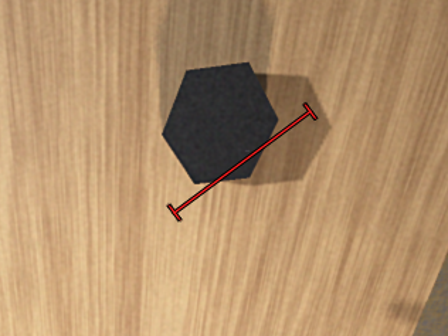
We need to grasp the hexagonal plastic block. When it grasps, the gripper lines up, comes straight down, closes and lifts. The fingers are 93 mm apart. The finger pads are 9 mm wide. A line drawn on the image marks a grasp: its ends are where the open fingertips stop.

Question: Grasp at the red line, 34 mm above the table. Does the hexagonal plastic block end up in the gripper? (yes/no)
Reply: no
